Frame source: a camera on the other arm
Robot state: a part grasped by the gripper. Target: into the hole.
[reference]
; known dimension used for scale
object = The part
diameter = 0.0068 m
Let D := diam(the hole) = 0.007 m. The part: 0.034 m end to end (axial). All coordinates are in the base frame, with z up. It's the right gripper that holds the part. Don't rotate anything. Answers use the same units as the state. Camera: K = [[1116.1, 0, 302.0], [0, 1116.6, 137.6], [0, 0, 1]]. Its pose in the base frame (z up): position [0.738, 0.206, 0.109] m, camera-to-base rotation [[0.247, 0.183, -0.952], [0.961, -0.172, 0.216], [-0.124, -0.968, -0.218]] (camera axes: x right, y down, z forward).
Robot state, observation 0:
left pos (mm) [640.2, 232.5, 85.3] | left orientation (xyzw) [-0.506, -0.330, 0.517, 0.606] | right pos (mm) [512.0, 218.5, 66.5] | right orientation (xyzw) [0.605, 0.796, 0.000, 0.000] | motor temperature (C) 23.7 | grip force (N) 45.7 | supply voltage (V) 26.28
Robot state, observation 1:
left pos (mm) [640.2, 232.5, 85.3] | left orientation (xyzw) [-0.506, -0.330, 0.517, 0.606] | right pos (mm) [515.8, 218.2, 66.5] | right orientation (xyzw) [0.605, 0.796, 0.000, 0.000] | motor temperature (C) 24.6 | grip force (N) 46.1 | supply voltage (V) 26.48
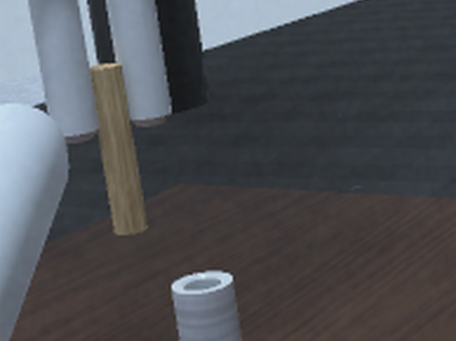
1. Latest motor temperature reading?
24.6 C
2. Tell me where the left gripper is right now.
[640.2, 232.5, 85.3]
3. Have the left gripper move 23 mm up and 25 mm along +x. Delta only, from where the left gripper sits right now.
[25.0, 0.0, 23.0]
